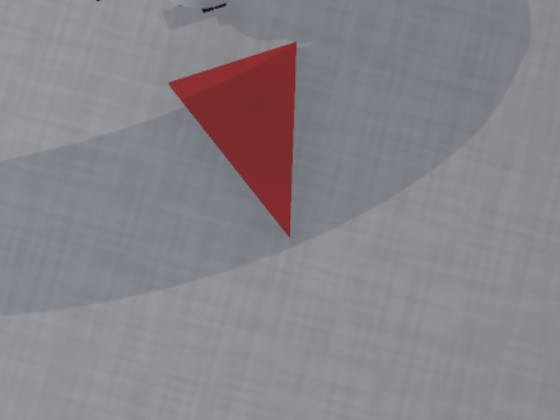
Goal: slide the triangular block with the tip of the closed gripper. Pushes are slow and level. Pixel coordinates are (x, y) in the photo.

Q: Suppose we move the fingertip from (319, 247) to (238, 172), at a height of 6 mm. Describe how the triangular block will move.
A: It slides, and turns clockwise by about 40° (seen from above).
